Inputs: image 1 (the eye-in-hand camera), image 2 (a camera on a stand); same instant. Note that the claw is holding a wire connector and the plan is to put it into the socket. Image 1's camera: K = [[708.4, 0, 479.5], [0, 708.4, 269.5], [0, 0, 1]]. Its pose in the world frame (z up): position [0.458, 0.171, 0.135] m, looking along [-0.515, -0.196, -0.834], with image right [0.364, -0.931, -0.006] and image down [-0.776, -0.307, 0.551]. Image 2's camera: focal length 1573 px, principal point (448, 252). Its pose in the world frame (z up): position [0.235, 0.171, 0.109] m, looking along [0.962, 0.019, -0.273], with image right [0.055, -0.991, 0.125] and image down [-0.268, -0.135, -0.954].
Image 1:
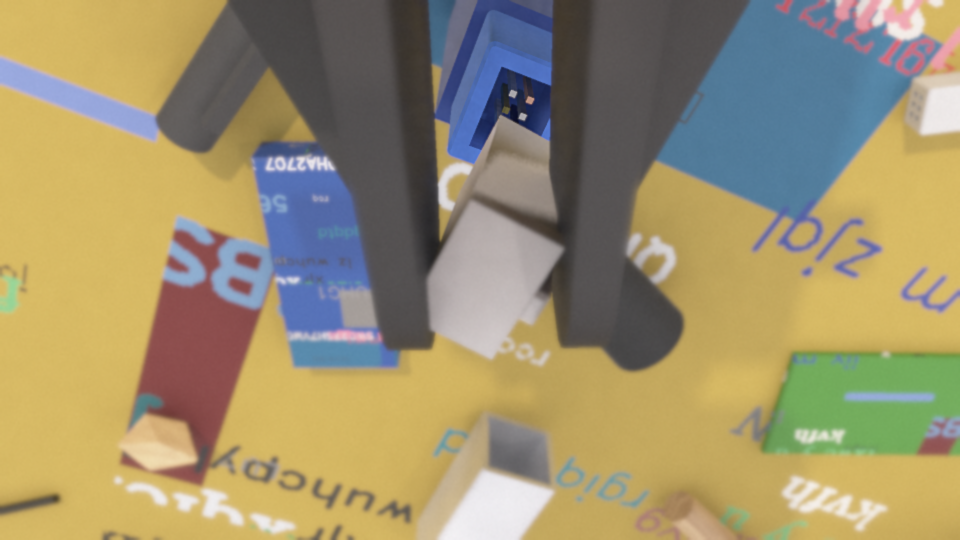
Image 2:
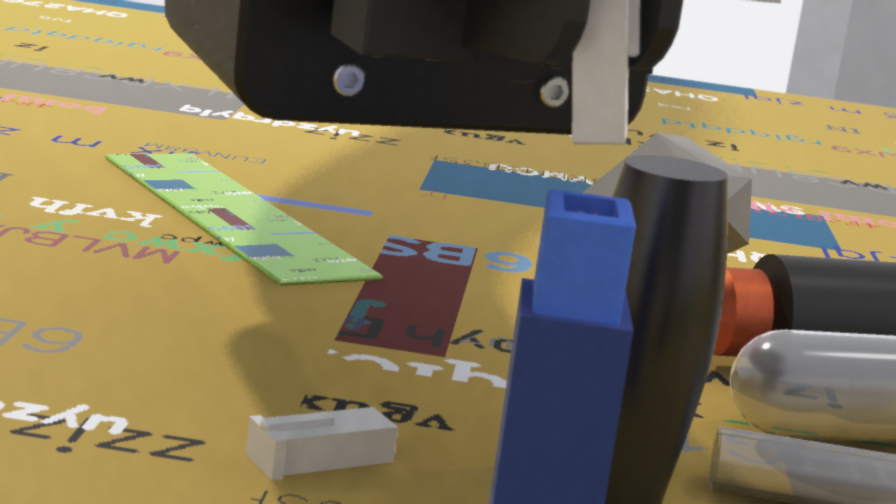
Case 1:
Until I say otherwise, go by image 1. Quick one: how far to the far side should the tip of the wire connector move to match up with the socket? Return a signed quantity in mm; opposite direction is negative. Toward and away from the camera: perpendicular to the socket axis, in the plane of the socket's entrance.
-1.6

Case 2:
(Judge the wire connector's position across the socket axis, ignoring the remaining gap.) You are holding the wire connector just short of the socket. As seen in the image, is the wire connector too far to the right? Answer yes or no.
No

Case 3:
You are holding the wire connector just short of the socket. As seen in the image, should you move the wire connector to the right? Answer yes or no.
Yes

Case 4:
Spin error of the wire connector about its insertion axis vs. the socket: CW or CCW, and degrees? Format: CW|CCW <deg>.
CW 5

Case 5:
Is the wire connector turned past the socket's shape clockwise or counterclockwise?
clockwise

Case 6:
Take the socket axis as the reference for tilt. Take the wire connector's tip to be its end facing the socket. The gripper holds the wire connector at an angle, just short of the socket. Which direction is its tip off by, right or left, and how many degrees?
Right, 6 degrees

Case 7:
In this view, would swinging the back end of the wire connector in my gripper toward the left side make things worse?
Yes

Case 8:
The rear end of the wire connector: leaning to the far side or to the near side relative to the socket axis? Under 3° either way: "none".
Near side

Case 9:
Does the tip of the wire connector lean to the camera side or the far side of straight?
It leans to the far side, by 6°.

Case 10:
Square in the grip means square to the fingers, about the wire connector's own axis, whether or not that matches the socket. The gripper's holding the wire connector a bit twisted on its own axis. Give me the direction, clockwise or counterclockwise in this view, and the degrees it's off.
Clockwise, 28°

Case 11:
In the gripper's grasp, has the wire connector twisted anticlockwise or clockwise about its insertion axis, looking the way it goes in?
Clockwise
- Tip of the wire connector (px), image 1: (508, 169)
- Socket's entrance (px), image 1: (514, 118)
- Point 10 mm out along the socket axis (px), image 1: (518, 157)
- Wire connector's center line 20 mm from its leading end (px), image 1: (487, 261)
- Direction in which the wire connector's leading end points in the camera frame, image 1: [0.11, -0.46, 0.88]
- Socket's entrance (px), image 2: (590, 205)
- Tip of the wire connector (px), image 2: (600, 139)
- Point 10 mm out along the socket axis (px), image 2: (602, 129)
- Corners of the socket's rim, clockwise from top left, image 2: (563, 193), (615, 200), (619, 218), (564, 210)
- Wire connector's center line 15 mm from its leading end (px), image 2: (601, 19)
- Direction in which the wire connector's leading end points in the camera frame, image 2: [0.01, 0.98, 0.22]
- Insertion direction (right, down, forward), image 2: [-0.12, 0.95, 0.27]
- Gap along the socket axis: 9.1 mm
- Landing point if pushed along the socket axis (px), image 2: (589, 208)
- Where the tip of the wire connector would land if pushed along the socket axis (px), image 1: (506, 133)
